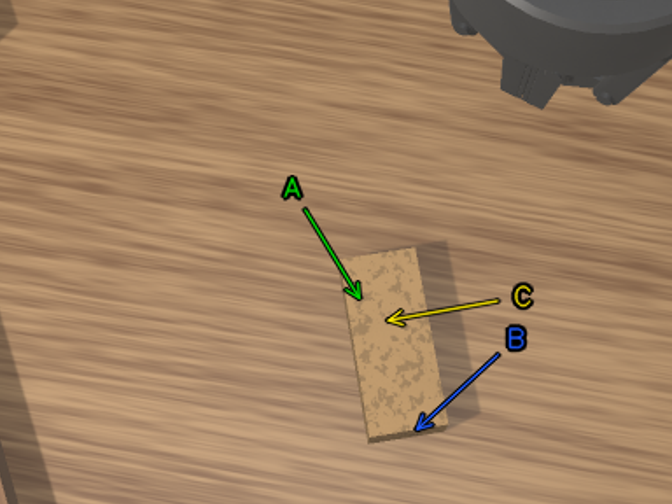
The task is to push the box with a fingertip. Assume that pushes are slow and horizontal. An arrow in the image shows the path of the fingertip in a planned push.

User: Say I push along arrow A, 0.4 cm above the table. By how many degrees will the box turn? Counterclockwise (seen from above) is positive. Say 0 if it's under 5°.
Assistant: 0
